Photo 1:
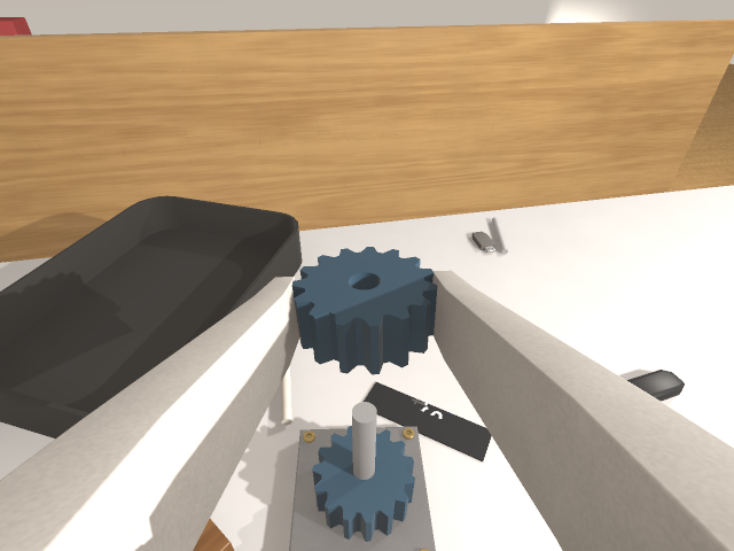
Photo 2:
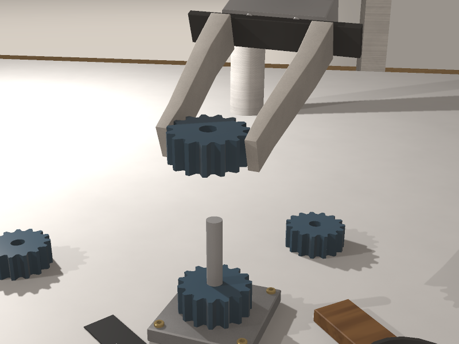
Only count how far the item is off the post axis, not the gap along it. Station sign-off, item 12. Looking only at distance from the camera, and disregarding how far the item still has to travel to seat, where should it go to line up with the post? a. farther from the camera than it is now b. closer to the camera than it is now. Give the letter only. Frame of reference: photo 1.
b
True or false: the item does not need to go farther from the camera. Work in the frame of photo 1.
True
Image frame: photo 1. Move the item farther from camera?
No
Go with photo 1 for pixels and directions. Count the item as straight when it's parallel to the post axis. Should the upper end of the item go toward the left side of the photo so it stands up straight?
No
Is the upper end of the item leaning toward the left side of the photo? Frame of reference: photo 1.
Yes
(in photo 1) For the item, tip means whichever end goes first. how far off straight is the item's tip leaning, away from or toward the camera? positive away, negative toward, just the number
-5°
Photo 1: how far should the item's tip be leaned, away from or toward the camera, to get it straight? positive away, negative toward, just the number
+5°
